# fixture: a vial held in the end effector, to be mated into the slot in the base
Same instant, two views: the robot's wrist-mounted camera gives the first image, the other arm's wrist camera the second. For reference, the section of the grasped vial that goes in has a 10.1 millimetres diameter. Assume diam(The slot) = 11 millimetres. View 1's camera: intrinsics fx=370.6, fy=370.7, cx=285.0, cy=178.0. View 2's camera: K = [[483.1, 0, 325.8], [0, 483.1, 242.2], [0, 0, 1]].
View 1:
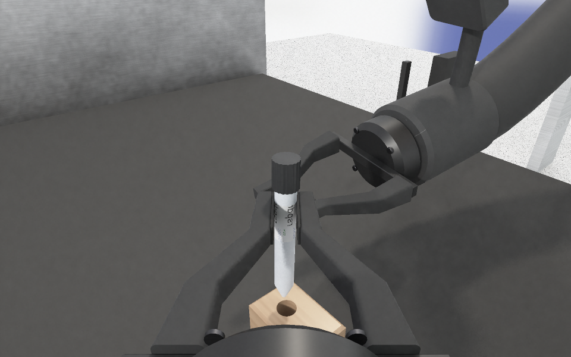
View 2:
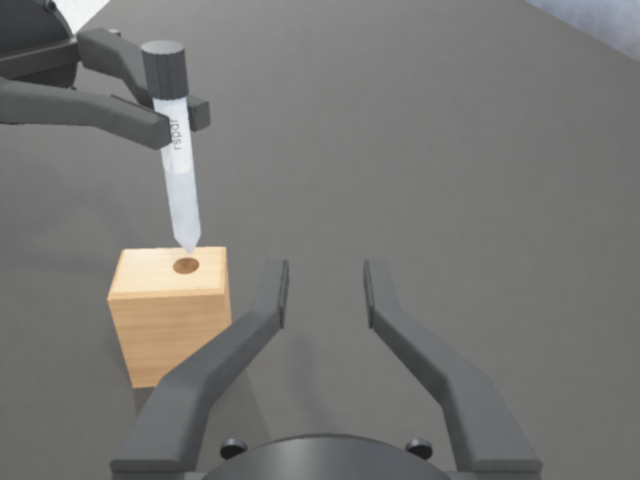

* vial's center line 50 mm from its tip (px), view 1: (285, 218)
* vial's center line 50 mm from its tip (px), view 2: (175, 141)
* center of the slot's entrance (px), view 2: (186, 265)
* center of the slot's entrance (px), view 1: (286, 308)
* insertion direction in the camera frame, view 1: [0.00, 0.86, 0.51]
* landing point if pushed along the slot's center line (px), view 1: (283, 305)
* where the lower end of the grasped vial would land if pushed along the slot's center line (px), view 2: (191, 265)
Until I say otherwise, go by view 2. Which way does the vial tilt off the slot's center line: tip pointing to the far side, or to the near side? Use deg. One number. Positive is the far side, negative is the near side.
1
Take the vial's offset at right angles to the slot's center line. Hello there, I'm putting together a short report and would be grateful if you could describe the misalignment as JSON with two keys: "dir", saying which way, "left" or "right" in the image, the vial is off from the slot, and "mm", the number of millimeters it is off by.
{"dir": "right", "mm": 2.3}
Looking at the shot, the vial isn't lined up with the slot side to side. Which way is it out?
Right
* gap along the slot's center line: 7.6 mm
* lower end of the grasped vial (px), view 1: (283, 295)
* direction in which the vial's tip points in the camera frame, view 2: [-0.08, 0.77, 0.63]
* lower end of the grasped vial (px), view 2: (190, 251)
